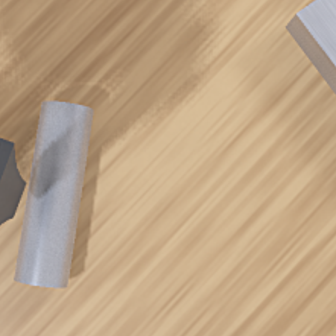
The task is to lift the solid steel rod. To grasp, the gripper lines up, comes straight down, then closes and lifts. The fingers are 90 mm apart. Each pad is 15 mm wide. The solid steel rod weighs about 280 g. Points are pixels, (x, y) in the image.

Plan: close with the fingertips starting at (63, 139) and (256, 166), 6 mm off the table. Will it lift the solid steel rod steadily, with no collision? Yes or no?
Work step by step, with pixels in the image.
Way in: a finger hits the solid steel rod at (61, 118).
Answer: No
